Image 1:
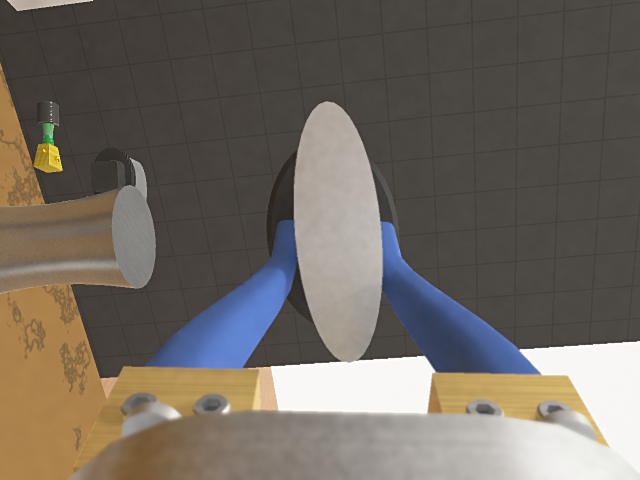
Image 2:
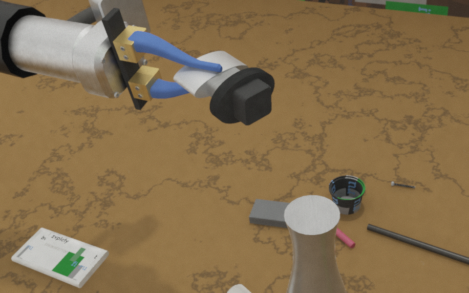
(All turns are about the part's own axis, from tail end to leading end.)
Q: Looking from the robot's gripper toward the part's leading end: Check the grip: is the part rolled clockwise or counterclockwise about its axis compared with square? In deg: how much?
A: counterclockwise, 6 degrees
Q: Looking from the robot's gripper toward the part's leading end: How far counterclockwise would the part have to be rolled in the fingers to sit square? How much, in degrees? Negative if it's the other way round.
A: -6
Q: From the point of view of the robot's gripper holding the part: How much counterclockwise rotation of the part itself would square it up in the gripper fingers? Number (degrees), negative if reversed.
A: -6
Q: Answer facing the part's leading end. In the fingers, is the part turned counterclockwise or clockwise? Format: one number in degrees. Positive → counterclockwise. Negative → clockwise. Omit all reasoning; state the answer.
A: -6
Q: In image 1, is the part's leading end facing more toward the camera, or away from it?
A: away
